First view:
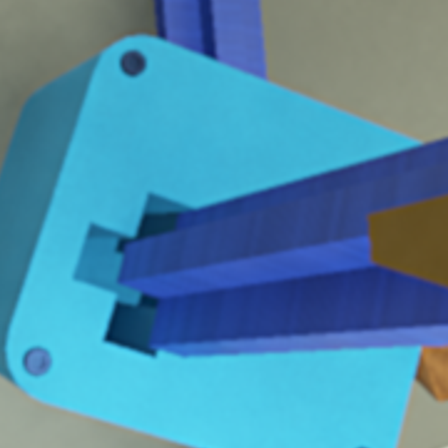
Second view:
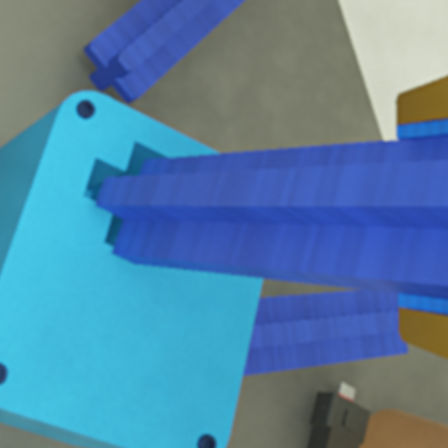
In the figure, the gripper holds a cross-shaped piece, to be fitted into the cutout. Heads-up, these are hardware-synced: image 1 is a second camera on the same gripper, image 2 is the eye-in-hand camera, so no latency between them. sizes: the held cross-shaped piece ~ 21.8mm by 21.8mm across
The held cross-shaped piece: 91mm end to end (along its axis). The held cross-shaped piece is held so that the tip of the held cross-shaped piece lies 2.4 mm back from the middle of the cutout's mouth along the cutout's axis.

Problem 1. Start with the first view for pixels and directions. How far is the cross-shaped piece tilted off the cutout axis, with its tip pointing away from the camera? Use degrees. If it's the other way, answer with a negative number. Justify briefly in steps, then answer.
Tip at (177, 284)
30 mm back along its center line: (283, 267)
If it were straight, that would be at (252, 294)
The difference has a component of 30.9 px away from the camera
At about 6.86 px/mm, that's 30.9 / 6.86 = 4.5 mm
Its tail end leans asin(4.5 / 30) = 9° that way, so its tip points toward the camera
=> -9

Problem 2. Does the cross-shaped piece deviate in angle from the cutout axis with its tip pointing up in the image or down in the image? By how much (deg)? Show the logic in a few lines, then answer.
Tip at (177, 284)
30 mm back along its center line: (283, 267)
If it were straight, that would be at (252, 294)
The difference has a component of 30.6 px up in the image
At about 7.52 px/mm, that's 30.6 / 7.52 = 4.1 mm
Its tail end leans asin(4.1 / 30) = 8° that way, so its tip points down in the image
=> 8° down

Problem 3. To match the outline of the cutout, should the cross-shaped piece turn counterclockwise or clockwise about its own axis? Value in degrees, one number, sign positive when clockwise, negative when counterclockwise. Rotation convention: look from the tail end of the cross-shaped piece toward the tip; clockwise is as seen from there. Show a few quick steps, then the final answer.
Across its tip, its midline runs from (164, 345) to (190, 227)
Matched to the cutout, that would run from (163, 344) to (190, 227)
So it's rolled about 0°
=> 0

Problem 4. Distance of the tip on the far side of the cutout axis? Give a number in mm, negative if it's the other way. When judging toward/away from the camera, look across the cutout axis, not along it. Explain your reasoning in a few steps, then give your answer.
The first view: tip at (177, 284), cutout at (152, 274)
The second view: tip at (136, 211), cutout at (137, 198)
Let g be the gap along the axis, d the offset away from the first view's camera, and s the offset downward in the first view
s ≈ 1.2 mm
In the first view it looks 4.1 mm out along the axis: 0.31 g + 0.95 d - 0.01 s = 4.1
In the second view it looks -1.2 mm out along the axis: 0.5 g - 0.44 d - 0.75 s = -1.2
Solving: g = 2.5 mm, d = 3.5 mm
=> 3.5
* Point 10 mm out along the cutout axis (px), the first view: (172, 276)
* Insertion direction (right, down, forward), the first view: [-0.30, 0.10, 0.95]
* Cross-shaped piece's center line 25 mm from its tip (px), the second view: (209, 212)
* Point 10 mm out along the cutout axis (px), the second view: (159, 189)
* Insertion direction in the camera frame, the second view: [-0.48, 0.25, 0.84]
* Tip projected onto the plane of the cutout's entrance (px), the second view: (131, 213)
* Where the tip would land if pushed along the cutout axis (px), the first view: (172, 284)
